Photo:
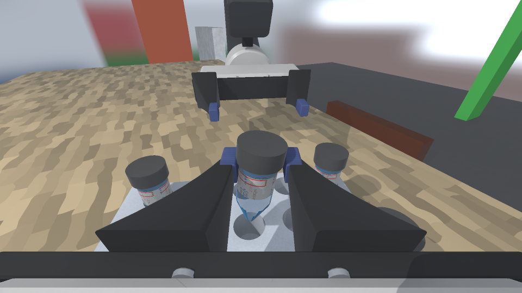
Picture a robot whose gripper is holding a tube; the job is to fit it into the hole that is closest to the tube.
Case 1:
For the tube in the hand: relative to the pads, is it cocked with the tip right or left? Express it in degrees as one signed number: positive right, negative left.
-8

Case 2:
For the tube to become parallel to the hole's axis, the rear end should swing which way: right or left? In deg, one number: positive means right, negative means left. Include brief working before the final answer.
Tip at [250, 218]
50 mm back along its center line: [261, 146]
If it were straight, that would be at [246, 146]
The difference has a component of 15.0 px right
At about 2.2 px/mm, that's 15.0 / 2.2 = 6.8 mm
Its rear end leans asin(6.8 / 50) = 8° that way, so its tip points left
=> -8

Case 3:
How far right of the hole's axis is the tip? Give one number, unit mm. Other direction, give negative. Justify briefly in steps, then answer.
Tip at [250, 218], hole at [249, 225]
Gap along the axis ≈ 8.9 mm
Pushed straight in, it lands at [250, 227]
Its miss has a component of 1.1 px right
Scale that way ≈ 1.63 px/mm
Offset = 1.1 / 1.63 = 0.7 mm
=> 0.7

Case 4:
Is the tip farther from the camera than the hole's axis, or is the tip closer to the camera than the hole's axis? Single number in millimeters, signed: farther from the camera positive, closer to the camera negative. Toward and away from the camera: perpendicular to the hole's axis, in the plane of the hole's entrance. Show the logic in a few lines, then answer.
Tip at [250, 218], hole at [249, 225]
Gap along the axis ≈ 8.9 mm
Pushed straight in, it lands at [250, 227]
Its miss has a component of 2.5 px closer to the camera
Scale that way ≈ 1.42 px/mm
Offset = 2.5 / 1.42 = 1.8 mm
=> -1.8

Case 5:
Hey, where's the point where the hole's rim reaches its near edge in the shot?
[250, 239]
